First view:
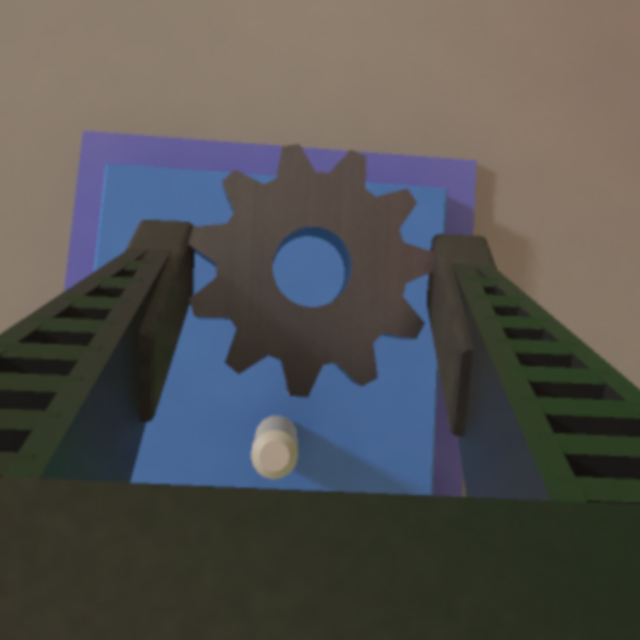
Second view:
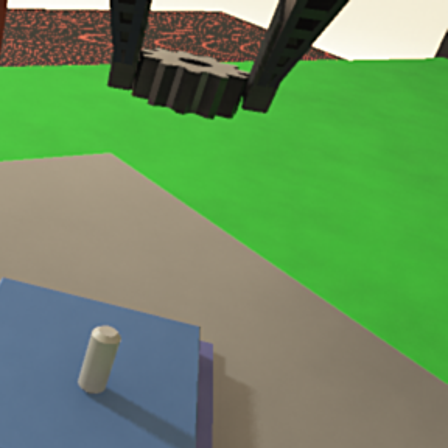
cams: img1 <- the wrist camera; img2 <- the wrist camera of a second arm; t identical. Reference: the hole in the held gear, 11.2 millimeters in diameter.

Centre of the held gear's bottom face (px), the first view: [308, 272]
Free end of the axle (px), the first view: [274, 456]
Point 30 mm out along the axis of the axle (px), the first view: [271, 486]
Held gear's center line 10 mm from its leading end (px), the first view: [311, 267]
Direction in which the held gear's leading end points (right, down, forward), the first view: [-0.08, 0.25, 0.97]
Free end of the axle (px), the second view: [107, 331]
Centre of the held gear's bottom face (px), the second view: [182, 102]
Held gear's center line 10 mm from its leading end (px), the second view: [192, 71]
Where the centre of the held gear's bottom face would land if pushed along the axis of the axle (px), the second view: [127, 280]
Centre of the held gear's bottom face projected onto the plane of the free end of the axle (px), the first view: [303, 273]
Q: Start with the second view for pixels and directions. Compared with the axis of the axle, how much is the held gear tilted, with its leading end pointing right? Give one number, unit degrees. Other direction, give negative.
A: -1
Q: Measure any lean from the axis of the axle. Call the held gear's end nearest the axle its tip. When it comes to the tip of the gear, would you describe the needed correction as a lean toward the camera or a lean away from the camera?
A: Away
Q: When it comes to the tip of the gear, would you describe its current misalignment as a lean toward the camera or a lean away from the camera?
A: Toward
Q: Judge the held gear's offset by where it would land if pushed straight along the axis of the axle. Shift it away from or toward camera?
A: Toward
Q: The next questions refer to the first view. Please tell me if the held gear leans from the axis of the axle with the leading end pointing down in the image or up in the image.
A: Down
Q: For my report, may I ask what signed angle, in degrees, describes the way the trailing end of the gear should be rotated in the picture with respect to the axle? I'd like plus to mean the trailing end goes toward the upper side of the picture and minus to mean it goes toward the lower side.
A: -4°
